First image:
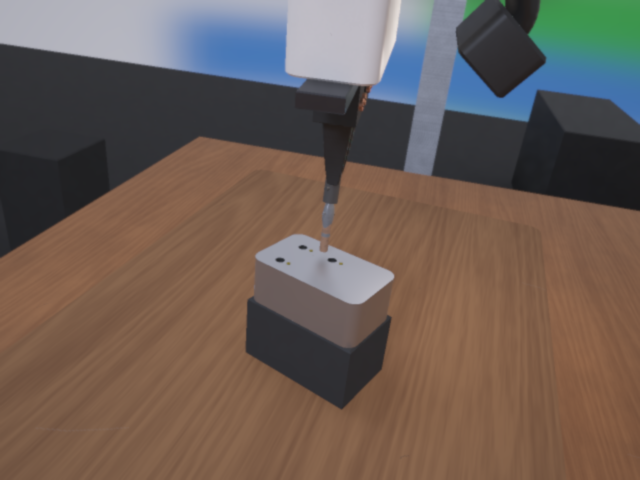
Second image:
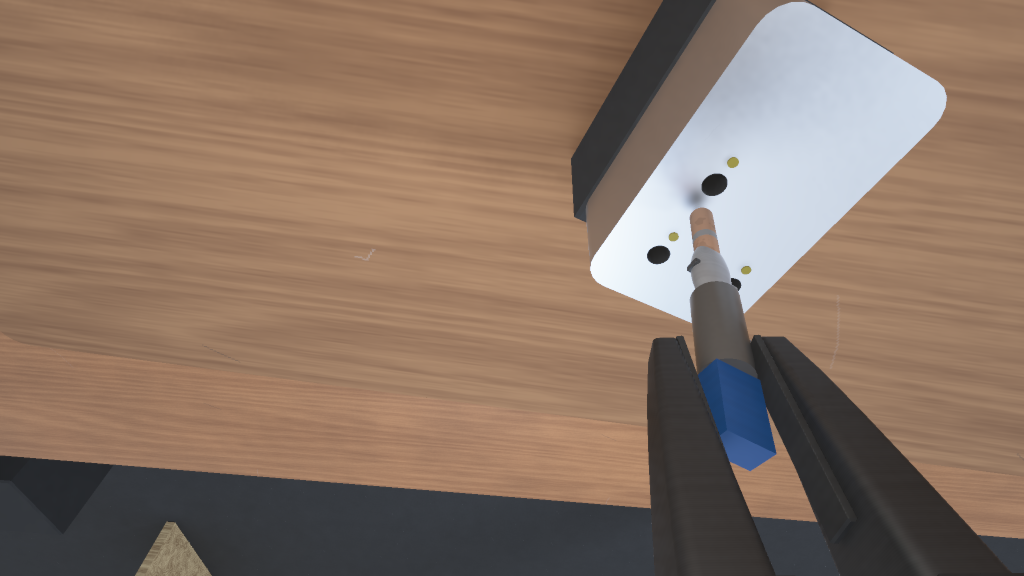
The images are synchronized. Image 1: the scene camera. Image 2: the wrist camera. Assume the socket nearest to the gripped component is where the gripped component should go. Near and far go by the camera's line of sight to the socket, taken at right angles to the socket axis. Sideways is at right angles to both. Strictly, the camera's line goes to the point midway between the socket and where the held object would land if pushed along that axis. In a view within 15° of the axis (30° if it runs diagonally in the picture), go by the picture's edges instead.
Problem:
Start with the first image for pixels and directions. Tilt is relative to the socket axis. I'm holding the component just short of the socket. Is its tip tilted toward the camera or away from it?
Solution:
Toward the camera.

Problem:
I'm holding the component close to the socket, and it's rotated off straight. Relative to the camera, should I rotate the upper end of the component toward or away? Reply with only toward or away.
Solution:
toward
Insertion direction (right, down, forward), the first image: [-0.09, 0.88, 0.46]
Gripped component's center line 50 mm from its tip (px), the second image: (735, 430)
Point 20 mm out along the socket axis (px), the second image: (743, 244)
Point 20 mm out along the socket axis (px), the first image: (336, 223)
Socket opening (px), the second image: (714, 184)
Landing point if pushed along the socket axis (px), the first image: (322, 256)
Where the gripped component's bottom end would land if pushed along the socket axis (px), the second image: (697, 208)
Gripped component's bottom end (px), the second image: (701, 216)
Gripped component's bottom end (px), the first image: (323, 250)
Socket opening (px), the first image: (332, 260)

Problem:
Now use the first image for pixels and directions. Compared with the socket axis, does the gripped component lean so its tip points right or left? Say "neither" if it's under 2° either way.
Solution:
neither
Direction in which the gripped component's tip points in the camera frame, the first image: [-0.12, 0.93, 0.35]
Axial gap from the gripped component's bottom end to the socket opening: 3 mm

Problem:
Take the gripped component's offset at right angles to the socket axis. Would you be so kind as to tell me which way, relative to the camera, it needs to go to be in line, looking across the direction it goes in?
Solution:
Toward the camera

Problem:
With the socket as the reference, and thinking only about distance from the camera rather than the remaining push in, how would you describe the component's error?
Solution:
Further from the camera than the target
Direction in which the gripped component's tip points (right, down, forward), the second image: [0.19, -0.61, 0.77]
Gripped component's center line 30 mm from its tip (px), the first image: (331, 192)

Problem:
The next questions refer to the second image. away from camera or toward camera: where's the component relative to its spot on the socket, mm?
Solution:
away from camera, 3 mm

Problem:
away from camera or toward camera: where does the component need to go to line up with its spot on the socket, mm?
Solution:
toward camera, 3 mm
